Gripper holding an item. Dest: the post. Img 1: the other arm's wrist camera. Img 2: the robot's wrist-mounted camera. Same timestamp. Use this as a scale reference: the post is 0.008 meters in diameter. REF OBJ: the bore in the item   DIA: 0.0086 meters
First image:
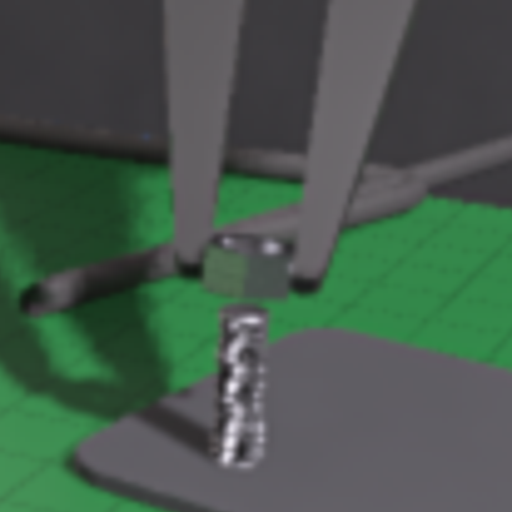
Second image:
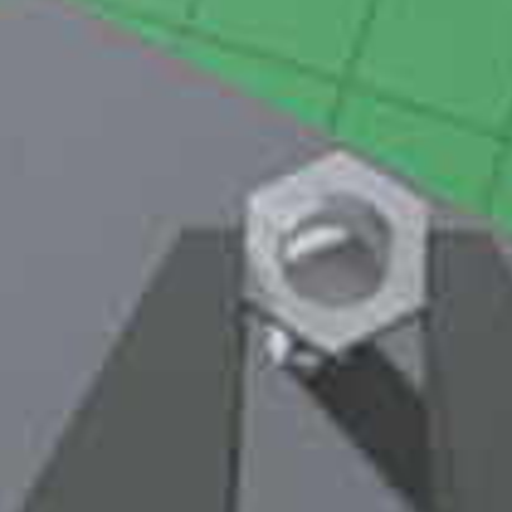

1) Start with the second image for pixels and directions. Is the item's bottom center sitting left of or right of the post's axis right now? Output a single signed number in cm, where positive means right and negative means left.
0.0
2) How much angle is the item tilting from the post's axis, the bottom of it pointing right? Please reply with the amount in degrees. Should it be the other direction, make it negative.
+3
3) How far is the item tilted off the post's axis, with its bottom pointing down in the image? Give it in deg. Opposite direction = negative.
-4
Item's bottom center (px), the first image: (246, 290)
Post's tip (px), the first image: (244, 310)
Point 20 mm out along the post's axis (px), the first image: (253, 177)
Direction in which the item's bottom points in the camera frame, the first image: [-0.10, 0.89, 0.44]
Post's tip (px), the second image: (330, 274)
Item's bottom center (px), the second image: (333, 265)
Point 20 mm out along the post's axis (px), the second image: (353, 207)
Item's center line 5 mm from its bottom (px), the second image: (335, 254)
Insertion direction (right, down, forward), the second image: [-0.06, 0.24, 0.97]
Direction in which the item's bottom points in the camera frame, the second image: [-0.01, 0.17, 0.99]
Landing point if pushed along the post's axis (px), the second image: (330, 274)
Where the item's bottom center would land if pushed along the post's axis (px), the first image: (244, 310)
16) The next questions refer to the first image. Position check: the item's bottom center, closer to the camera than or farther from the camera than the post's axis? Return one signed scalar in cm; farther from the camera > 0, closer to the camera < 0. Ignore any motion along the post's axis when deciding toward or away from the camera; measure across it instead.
0.0
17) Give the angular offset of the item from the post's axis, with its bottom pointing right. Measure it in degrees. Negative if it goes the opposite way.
-3
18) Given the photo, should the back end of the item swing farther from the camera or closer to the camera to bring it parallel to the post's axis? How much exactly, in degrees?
Closer, 4 degrees
